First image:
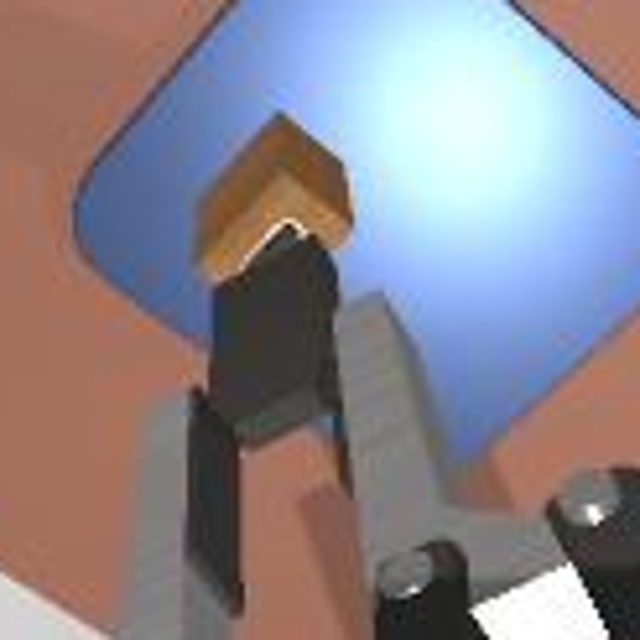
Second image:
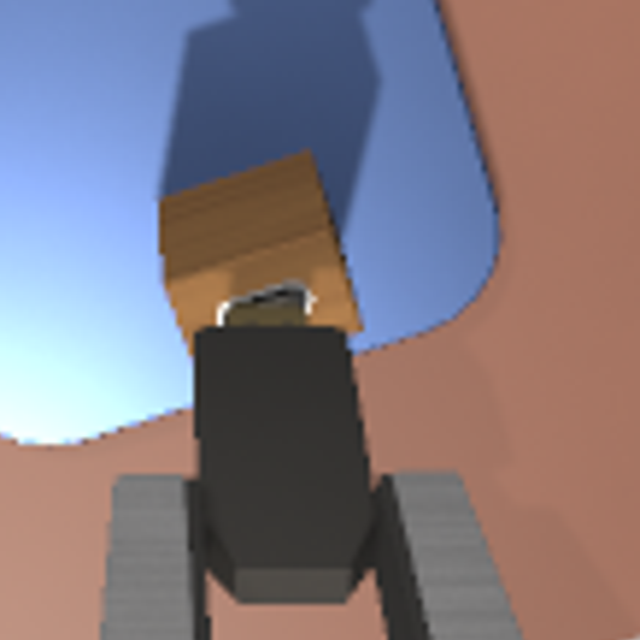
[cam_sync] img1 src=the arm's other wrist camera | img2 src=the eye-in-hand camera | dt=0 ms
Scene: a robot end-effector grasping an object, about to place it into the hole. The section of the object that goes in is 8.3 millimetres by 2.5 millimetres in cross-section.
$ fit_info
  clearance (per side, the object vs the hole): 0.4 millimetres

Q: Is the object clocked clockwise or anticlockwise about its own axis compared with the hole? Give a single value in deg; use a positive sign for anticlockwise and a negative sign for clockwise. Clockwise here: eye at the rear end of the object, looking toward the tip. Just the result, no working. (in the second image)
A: -19

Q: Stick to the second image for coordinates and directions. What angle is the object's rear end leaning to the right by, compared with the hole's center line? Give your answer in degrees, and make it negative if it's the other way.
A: -2

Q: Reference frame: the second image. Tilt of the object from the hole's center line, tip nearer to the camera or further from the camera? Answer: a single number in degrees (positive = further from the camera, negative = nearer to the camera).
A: -3

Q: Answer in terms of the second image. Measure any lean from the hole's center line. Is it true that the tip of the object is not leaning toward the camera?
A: No

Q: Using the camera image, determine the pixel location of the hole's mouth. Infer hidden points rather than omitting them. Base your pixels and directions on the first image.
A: (273, 251)

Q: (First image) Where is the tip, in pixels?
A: (273, 256)

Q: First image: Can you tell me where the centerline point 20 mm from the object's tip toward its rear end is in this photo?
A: (276, 323)

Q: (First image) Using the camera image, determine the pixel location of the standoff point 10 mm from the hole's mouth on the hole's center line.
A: (275, 287)

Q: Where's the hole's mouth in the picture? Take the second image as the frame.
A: (264, 309)

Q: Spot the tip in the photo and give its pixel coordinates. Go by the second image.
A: (266, 315)

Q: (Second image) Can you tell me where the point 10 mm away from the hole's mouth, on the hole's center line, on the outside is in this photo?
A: (272, 355)

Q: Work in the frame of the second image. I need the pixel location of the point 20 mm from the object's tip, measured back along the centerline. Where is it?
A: (277, 425)

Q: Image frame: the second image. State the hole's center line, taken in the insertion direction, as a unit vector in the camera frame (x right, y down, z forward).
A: [-0.01, -0.49, 0.87]

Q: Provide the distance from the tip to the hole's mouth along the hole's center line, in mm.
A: 1.4

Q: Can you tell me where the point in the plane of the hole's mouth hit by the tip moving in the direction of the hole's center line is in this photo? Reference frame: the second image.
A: (265, 309)

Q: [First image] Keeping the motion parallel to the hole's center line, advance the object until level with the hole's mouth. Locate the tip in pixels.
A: (272, 251)
